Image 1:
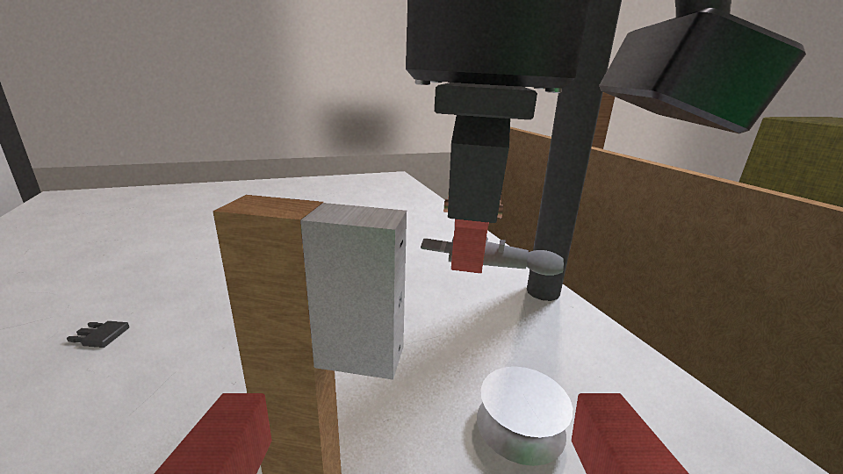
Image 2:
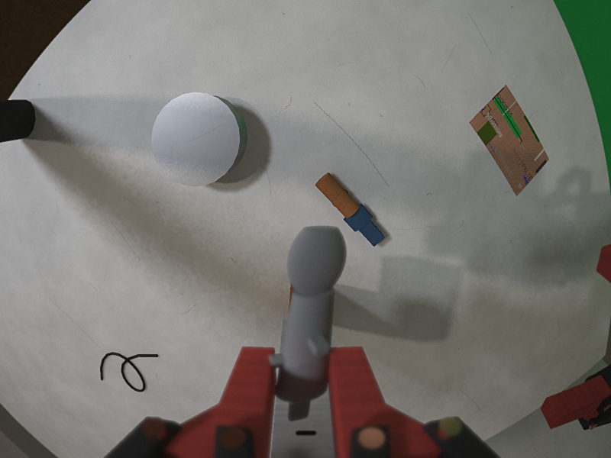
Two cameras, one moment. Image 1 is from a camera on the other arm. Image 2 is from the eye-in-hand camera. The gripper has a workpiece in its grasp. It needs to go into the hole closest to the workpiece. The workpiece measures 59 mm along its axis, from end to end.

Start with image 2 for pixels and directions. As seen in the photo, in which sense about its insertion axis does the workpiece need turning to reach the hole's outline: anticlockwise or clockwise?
clockwise

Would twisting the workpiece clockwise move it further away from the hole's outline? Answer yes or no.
No

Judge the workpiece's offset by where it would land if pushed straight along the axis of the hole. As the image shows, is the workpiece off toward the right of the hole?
No

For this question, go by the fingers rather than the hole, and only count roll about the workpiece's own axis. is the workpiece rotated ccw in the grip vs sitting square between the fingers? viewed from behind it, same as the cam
yes

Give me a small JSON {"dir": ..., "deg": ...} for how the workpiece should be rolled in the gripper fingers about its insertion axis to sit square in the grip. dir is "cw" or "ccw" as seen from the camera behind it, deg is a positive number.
{"dir": "cw", "deg": 20.2}

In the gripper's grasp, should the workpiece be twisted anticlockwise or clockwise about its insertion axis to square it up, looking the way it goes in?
Clockwise

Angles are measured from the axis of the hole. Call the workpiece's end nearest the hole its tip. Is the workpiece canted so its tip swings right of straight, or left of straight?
Left
